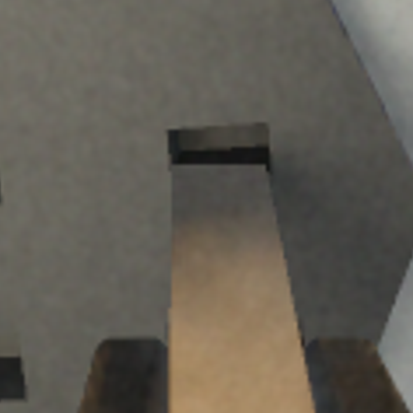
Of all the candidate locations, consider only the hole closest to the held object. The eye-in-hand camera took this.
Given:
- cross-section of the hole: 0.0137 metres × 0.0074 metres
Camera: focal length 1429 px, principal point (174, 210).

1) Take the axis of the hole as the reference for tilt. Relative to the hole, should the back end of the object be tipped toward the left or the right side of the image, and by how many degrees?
Toward the left side, 4 degrees
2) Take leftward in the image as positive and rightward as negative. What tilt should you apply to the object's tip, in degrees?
-4°
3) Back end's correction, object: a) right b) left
b
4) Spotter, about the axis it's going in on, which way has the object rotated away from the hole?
Clockwise
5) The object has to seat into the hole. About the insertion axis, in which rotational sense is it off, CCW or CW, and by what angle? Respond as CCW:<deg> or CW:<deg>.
CW:5
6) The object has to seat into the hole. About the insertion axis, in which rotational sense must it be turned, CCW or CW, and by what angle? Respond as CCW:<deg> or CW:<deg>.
CCW:5
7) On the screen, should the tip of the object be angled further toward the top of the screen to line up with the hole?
No
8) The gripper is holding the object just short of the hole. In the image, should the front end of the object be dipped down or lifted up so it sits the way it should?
down
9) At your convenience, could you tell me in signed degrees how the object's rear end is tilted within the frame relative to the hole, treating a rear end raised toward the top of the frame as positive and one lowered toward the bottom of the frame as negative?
-3°
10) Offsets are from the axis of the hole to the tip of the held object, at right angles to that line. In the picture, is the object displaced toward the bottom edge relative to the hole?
Yes
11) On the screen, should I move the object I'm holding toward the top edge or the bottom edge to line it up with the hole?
top
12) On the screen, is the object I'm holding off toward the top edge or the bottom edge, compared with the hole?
bottom
